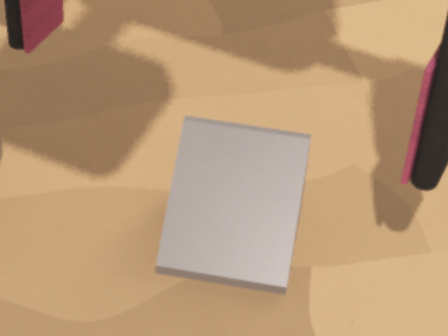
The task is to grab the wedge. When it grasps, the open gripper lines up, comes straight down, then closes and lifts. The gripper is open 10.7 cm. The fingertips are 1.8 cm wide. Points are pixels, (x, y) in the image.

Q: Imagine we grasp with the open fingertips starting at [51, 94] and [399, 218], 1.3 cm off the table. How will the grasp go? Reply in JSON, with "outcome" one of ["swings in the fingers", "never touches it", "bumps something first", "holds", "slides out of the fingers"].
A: {"outcome": "holds"}
